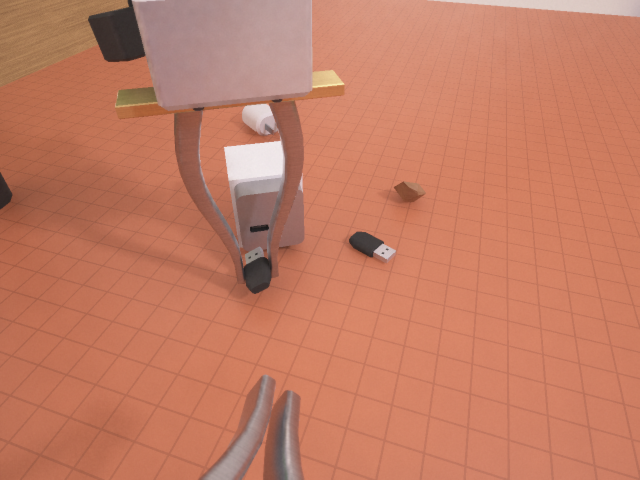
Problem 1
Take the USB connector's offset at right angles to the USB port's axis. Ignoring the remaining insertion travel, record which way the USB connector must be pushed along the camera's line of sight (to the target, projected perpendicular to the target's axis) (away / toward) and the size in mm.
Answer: Toward, 10.7 mm
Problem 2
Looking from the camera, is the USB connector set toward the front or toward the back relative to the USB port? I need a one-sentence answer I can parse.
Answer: It is set toward the back.
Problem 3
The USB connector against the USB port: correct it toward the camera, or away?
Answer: toward the camera
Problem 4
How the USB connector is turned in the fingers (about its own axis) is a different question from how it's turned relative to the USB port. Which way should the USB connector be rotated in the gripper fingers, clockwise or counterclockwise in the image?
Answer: Clockwise
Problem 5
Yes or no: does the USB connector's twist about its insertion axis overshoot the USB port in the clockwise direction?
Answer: No
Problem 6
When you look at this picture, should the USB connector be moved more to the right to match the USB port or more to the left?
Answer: right
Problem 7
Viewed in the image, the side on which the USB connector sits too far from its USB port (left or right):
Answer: Left
